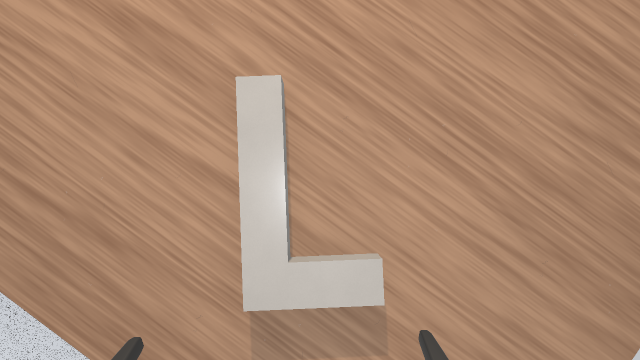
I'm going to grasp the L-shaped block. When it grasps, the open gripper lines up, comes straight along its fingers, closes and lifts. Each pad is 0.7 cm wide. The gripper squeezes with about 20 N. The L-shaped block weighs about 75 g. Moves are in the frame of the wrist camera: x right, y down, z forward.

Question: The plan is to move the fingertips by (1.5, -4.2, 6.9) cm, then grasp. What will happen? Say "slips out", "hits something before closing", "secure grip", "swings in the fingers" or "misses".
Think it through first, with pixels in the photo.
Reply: Open fingertips: (230, 214) and (406, 210)
Their height above the table: 0.9 cm
Way in: clear.
The fingers overlap it by 0.9 cm from their tips.
Width at the pads: 2.7 cm
Once gripped, the pads press on it head-on.
Weight: about 75 g
Center of mass: (284, 216)
The pads can hold that.
Answer: secure grip

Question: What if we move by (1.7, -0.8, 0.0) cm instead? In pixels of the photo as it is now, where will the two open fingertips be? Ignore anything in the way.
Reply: (186, 322) and (462, 315)
